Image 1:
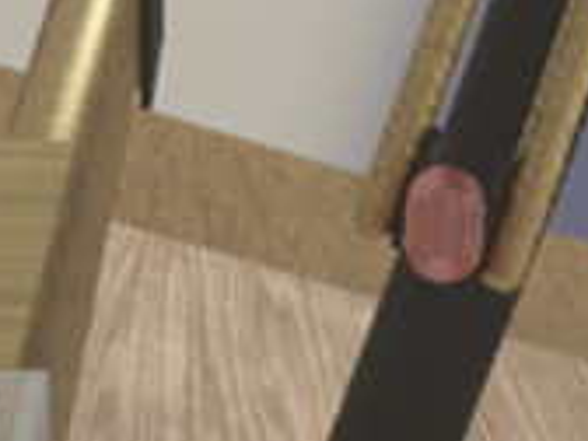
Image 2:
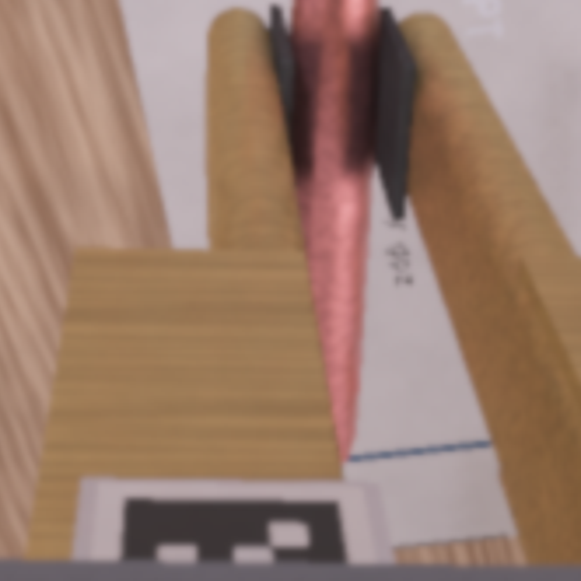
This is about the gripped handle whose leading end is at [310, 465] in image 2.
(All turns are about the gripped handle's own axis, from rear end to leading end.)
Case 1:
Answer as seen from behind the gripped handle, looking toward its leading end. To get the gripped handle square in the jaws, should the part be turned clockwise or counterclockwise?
Counterclockwise
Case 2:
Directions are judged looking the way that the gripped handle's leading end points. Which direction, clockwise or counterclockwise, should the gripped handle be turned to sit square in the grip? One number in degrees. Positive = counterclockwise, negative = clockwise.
17
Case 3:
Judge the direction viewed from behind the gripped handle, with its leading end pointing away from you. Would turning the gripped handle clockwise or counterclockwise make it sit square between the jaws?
Counterclockwise
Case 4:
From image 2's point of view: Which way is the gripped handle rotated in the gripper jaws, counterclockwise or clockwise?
Clockwise
